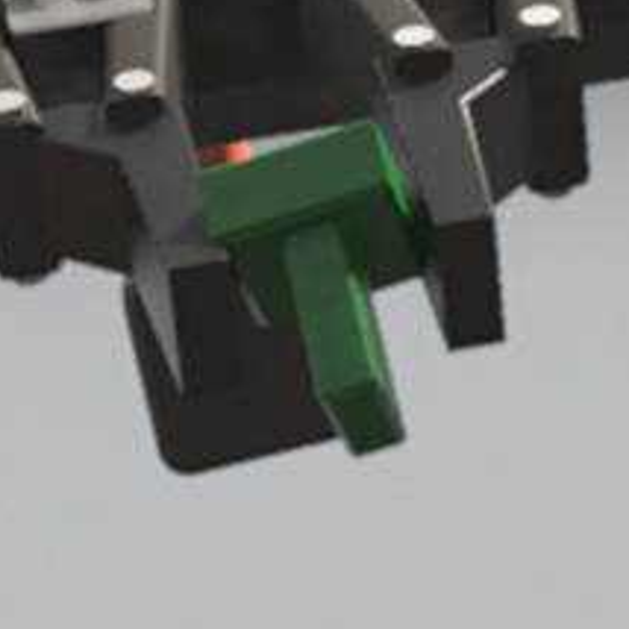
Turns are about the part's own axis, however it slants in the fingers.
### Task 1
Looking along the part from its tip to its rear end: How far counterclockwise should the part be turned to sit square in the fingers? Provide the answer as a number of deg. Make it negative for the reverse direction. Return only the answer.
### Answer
-14.3
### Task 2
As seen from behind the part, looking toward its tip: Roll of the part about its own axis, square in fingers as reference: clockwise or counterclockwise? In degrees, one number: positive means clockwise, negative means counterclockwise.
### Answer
14.3
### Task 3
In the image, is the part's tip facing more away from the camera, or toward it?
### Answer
Toward
